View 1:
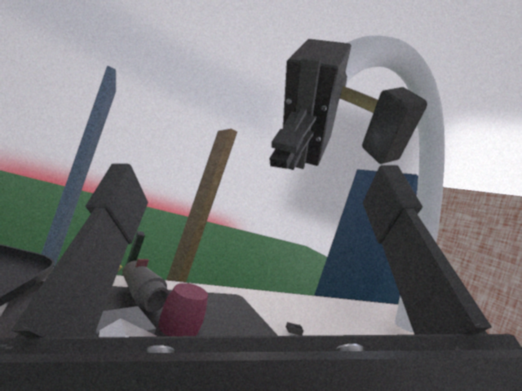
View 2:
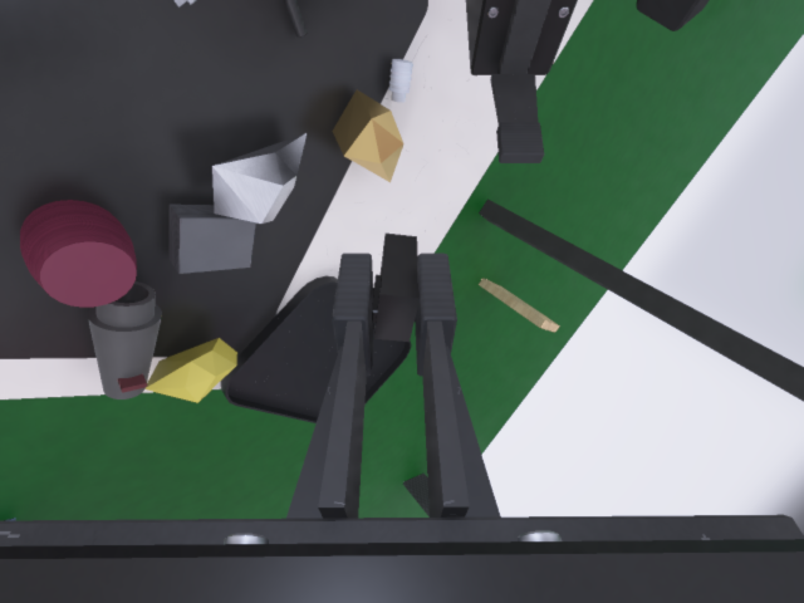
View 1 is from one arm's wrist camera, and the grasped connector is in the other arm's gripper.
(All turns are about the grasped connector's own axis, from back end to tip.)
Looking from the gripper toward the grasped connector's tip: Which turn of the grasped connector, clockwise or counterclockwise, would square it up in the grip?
counterclockwise
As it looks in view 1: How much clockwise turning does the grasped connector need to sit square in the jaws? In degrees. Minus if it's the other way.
6
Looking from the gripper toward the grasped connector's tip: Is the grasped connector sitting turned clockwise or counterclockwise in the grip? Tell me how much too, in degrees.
clockwise, 6°
